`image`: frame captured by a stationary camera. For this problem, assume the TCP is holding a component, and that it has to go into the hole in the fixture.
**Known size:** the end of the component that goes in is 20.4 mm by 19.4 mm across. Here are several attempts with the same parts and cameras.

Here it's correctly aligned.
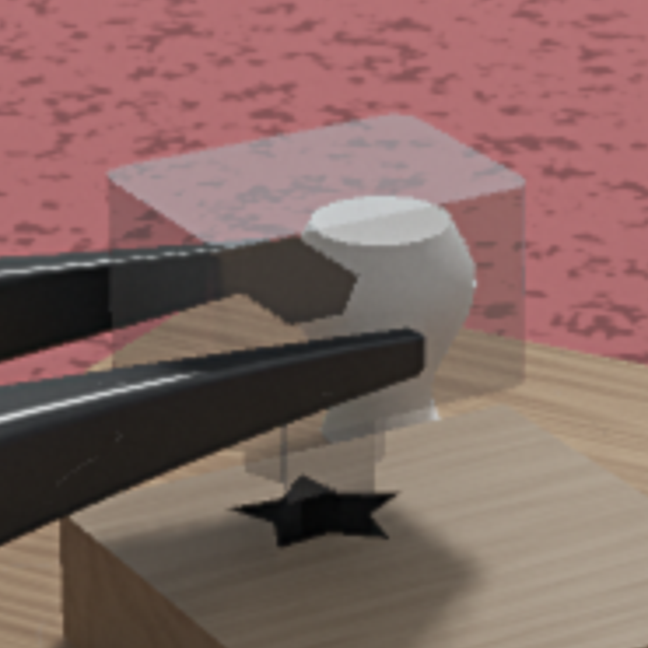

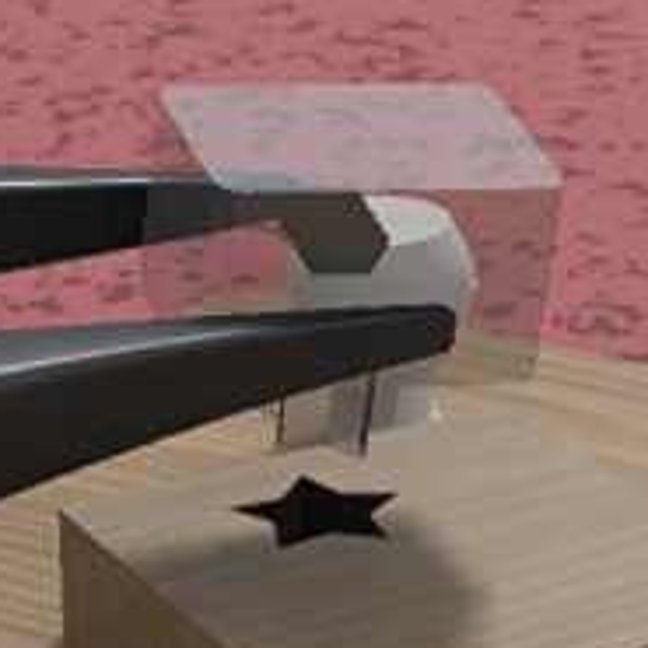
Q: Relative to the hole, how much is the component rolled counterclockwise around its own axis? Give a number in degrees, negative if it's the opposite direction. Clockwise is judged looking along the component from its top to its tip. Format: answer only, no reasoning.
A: -13
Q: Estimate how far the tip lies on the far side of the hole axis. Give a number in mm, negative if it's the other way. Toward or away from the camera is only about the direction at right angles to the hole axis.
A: +0.8
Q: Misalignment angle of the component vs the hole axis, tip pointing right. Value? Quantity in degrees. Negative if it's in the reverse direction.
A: -7
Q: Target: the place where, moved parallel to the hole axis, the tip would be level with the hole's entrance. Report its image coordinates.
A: (322, 509)
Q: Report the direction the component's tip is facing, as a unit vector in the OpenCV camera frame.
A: [-0.11, 0.90, 0.41]

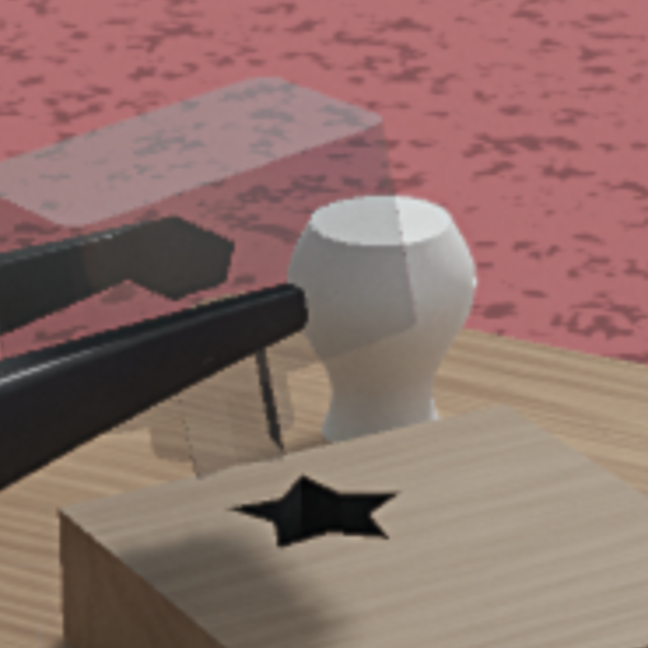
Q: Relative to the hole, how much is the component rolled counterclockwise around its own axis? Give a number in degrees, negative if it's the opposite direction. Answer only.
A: +1
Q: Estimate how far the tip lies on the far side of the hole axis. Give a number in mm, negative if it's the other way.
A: -7.1
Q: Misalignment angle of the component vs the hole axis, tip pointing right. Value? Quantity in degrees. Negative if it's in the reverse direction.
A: +9
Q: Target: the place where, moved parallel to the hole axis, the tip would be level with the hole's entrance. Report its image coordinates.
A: (231, 534)
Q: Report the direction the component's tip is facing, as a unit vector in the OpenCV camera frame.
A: [0.17, 0.93, 0.33]
